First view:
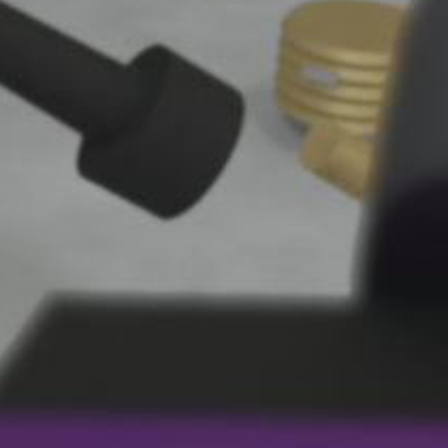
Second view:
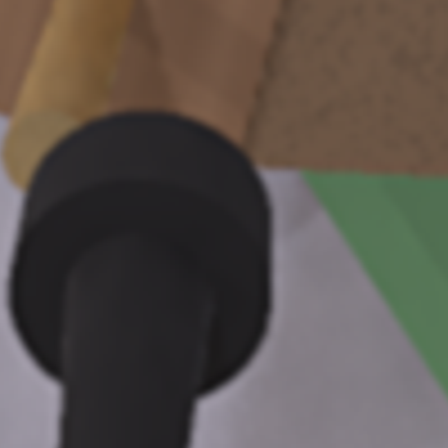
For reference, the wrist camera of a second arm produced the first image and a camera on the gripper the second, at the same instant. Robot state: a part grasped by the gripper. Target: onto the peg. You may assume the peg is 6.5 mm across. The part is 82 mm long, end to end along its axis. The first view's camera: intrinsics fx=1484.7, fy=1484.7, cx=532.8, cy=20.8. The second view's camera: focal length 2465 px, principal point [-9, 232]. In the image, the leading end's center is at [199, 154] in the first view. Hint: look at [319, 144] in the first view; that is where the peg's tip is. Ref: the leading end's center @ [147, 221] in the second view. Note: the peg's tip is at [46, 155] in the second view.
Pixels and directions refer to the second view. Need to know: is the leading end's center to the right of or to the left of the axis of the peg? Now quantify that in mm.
7.6 mm right
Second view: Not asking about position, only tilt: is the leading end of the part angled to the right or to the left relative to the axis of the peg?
Left
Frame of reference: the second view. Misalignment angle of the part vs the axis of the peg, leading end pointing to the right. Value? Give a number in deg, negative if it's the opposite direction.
-2.2
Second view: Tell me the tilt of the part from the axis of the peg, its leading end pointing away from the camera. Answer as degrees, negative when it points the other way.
-9.1
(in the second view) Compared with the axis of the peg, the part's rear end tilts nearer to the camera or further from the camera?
Further
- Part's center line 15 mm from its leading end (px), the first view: [83, 88]
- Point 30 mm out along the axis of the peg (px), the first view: [118, 19]
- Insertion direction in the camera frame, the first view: [0.60, 0.48, 0.64]
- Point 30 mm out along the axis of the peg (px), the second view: [1, 300]
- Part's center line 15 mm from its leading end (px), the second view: [135, 337]
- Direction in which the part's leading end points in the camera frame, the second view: [0.10, -0.46, 0.88]
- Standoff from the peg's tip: 13.0 mm
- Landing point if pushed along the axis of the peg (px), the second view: [156, 164]
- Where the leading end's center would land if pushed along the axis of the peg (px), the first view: [283, 201]
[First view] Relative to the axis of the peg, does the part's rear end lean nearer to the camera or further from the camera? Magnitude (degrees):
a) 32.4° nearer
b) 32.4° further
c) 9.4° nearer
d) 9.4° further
d
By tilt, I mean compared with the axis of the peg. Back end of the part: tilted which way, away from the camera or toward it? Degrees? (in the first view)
Away from the camera, 9.4°
